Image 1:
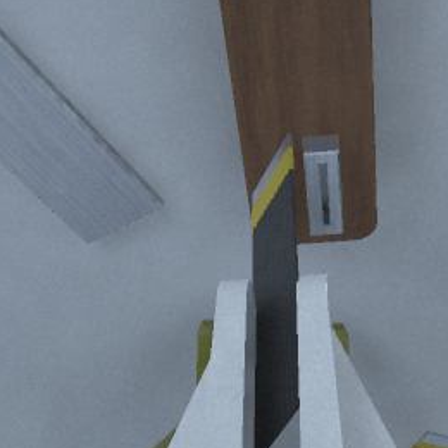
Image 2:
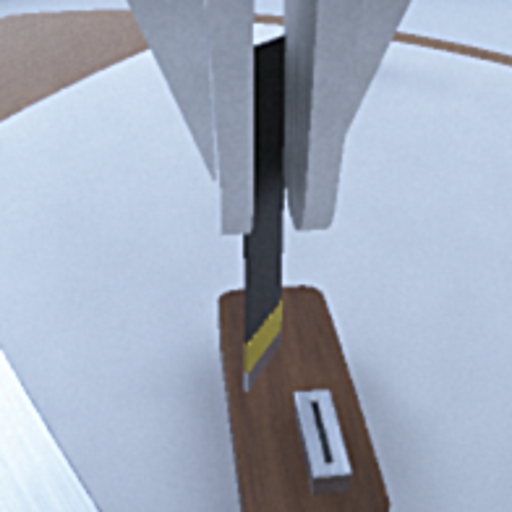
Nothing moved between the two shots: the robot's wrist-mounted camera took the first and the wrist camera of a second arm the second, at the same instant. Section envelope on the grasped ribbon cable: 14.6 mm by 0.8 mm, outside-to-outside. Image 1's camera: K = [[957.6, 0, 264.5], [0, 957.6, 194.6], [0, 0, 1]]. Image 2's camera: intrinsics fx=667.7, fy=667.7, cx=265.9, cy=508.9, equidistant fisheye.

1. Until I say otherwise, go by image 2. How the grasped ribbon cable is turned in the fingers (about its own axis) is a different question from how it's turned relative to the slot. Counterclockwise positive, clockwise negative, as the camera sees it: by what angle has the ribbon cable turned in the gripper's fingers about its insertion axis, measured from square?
-31°
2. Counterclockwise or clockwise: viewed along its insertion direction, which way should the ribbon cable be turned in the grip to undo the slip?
It should be turned counterclockwise in the grip.
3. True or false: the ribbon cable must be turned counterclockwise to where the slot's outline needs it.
True
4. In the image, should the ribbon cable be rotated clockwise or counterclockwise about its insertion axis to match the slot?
counterclockwise
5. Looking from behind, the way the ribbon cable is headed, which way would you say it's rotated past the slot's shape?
Clockwise.
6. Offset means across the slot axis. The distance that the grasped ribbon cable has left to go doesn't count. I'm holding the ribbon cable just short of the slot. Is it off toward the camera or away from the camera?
It's off away from the camera.
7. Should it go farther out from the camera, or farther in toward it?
Farther in toward the camera, 10.2 mm.
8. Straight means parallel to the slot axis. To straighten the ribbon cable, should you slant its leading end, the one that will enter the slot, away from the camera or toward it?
away
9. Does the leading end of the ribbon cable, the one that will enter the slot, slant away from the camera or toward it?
toward
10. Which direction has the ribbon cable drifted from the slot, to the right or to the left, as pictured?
It has drifted to the left.
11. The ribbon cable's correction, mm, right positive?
10.8 mm
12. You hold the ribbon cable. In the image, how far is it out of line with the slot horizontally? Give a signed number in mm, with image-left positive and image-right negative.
+10.8 mm
